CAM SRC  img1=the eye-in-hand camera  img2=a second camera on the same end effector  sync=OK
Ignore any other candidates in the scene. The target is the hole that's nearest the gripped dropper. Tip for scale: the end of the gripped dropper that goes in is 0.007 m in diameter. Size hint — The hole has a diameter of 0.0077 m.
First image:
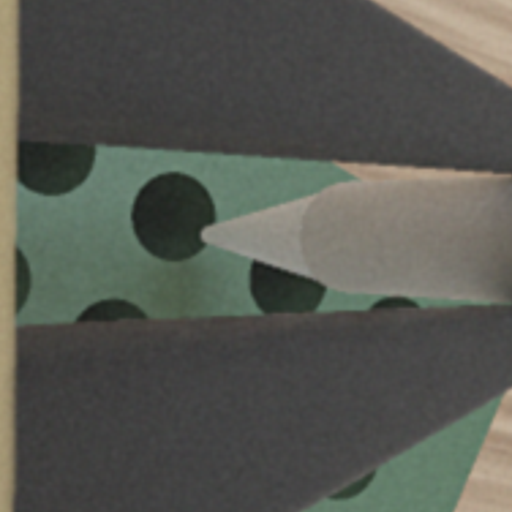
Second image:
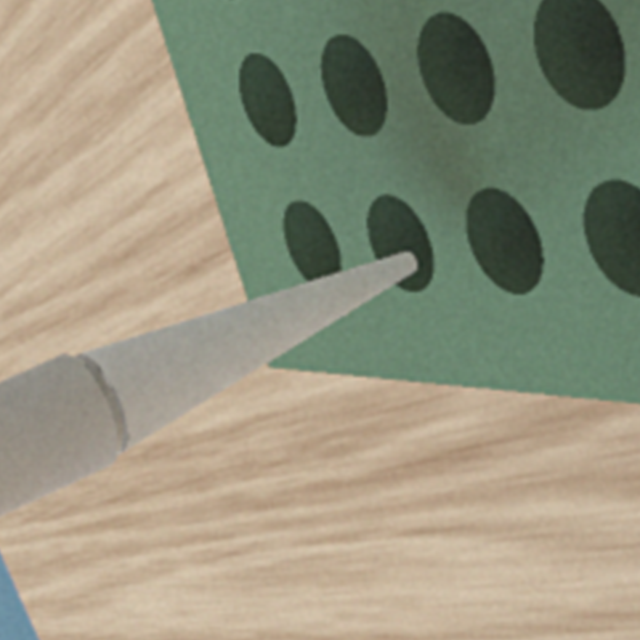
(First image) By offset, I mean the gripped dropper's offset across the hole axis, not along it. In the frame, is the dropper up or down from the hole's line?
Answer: It's down from the line in the frame.
